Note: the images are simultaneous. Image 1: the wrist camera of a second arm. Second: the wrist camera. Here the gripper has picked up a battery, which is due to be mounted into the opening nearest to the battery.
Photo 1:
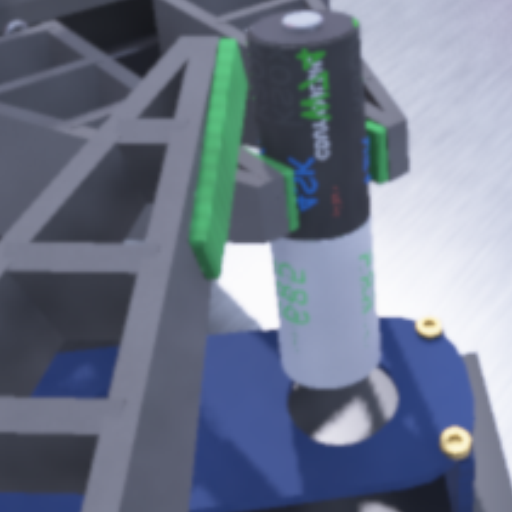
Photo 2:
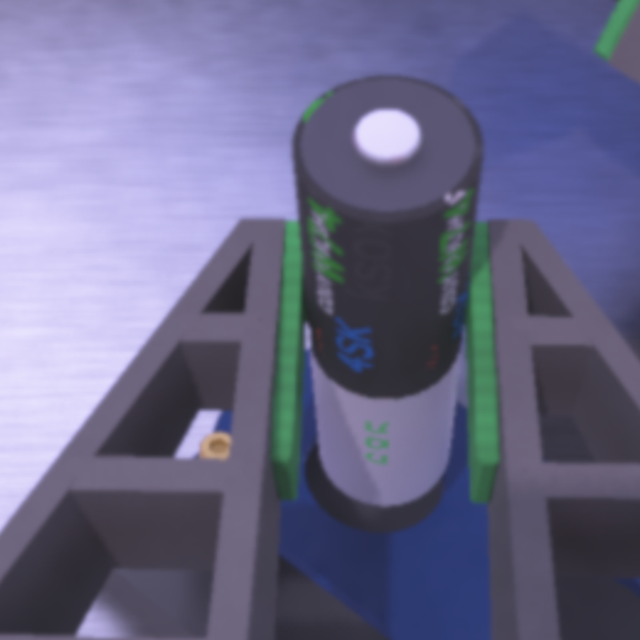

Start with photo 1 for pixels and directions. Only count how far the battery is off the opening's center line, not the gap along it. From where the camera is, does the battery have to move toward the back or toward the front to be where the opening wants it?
front
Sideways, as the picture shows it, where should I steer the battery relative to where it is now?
Further right
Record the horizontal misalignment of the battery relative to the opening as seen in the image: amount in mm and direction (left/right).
1.4 mm left
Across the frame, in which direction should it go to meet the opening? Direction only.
right
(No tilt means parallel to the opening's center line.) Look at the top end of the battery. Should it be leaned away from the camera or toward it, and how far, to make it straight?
Toward the camera, 13 degrees
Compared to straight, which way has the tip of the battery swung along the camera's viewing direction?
Toward the camera
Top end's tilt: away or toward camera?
away
